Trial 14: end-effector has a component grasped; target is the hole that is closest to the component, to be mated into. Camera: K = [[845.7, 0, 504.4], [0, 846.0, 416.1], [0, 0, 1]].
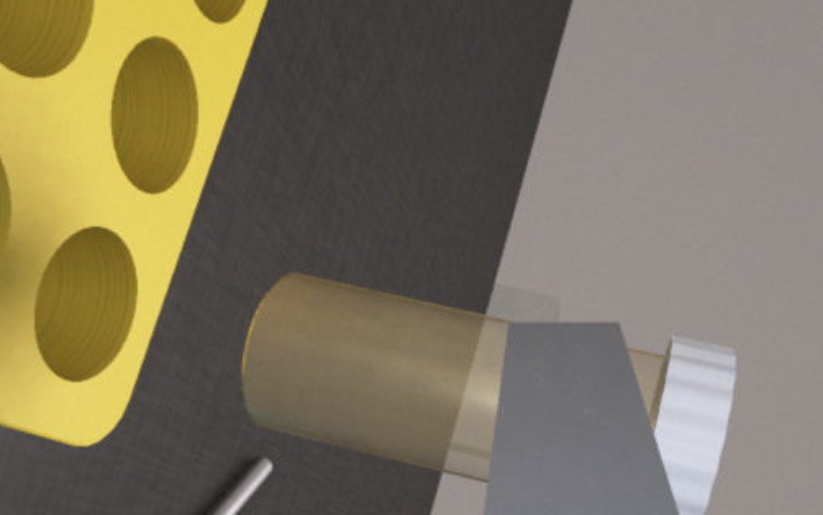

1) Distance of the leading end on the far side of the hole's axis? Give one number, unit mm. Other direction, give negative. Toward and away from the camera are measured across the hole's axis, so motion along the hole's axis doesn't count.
0.0
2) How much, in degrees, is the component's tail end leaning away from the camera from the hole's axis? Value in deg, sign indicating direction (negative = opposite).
0
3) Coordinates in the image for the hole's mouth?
[90, 305]
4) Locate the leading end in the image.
[276, 349]
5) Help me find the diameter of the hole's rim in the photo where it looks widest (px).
157
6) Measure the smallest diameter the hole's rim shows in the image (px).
99
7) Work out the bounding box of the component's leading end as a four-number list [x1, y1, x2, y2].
[241, 279, 305, 418]
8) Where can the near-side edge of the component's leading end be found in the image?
[245, 342]
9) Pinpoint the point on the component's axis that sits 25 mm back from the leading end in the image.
[419, 383]
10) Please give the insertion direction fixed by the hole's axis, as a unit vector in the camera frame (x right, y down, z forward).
[-0.96, -0.23, 0.13]
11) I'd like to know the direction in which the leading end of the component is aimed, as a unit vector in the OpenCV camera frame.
[-0.97, -0.23, 0.12]
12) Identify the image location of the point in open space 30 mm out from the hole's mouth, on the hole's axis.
[253, 343]
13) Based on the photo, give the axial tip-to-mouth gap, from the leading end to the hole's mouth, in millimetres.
34.1
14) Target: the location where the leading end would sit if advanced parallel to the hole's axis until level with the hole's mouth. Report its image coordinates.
[90, 305]
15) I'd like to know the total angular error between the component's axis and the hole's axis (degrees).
0
